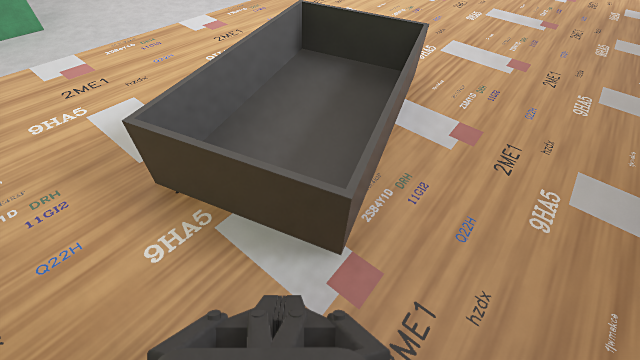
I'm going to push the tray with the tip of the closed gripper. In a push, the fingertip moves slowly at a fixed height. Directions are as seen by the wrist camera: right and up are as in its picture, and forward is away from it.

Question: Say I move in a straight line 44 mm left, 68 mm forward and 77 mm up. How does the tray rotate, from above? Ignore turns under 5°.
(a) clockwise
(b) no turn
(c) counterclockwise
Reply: a
